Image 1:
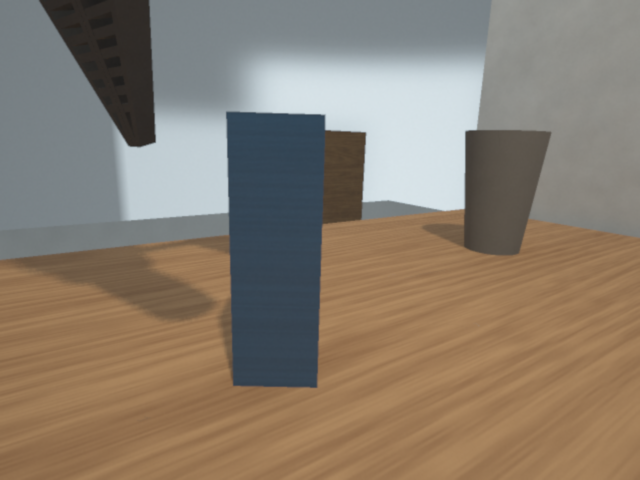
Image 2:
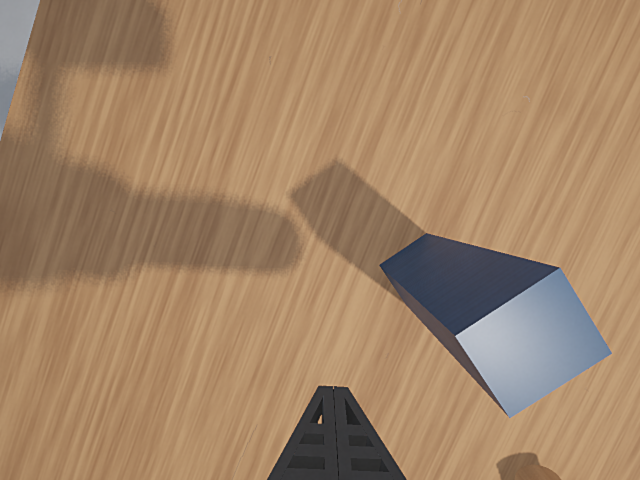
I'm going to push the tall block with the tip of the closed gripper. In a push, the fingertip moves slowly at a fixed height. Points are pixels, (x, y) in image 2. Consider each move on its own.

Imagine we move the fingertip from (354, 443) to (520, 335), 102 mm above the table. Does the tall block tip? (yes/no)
yes

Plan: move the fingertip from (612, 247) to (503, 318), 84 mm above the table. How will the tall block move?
It starts to tip over.
